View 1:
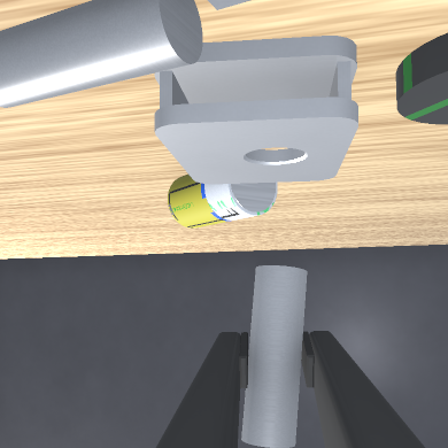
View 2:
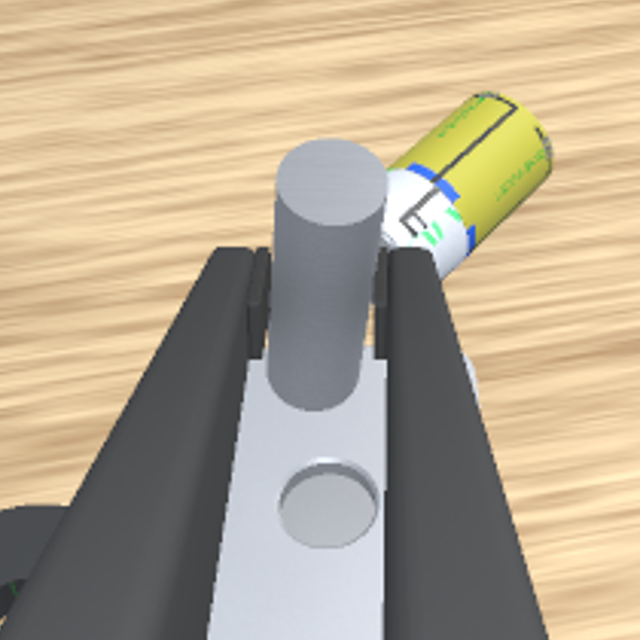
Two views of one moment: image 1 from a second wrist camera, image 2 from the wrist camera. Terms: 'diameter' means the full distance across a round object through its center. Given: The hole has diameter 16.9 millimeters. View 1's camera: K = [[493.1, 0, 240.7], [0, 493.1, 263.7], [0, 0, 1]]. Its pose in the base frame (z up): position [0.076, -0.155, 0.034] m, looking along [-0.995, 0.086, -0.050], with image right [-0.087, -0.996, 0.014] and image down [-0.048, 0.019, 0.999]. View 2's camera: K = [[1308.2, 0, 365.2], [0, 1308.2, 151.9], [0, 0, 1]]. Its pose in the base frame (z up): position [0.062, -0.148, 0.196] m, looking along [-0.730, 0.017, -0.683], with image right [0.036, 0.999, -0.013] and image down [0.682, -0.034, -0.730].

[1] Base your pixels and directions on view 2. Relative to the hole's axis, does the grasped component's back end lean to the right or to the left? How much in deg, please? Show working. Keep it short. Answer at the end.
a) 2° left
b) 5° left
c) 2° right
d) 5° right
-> Tip at (313, 370)
30 mm back along its center line: (324, 259)
If it were straight, that would be at (304, 241)
The difference has a component of 18.4 px to the right
At about 7.03 px/mm, that's 18.4 / 7.03 = 2.6 mm
Its back end leans asin(2.6 / 30) = 5° that way, so its tip points to the left
Answer: d

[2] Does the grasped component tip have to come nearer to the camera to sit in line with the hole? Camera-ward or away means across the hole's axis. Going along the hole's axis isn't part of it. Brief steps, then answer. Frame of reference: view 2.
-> View 2: tip at (313, 370), hole at (327, 501)
View 1: tip at (281, 269), hole at (275, 156)
Let g be the gap along the axis, d the offset away from view 2's camera, and s the offset to the right in view 2
s ≈ -1.0 mm
In view 2 it looks 20.3 mm out along the axis: 0.53 g + 0.85 d = 20.3
In view 1 it looks 32.0 mm out along the axis: 0.97 g + 0.26 d + 0.01 s = 32.0
Solving: g = 31.9 mm, d = 4.0 mm
Answer: yes

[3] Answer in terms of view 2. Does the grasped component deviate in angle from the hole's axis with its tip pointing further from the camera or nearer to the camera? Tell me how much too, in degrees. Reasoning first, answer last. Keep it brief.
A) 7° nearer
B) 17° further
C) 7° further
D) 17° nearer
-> If it were straight, the grasped component would be seen about 38° from end-on
It's seen about 31° from end-on
Its back end leans 38 - 31 = 7° nearer to the camera, so its tip points further from the camera
Answer: C
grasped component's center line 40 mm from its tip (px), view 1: (270, 412)
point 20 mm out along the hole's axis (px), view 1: (276, 226)
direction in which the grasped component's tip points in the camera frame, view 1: [0.09, -0.98, 0.16]
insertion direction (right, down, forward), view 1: [-0.01, -1.00, 0.05]
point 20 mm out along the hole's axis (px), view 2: (323, 434)
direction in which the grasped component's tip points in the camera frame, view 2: [-0.08, 0.65, 0.76]
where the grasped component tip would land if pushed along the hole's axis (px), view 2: (320, 482)
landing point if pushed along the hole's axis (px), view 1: (279, 160)

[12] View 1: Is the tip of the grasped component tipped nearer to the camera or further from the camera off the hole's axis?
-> further

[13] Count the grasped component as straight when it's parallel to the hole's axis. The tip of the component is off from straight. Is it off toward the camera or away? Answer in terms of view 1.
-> away
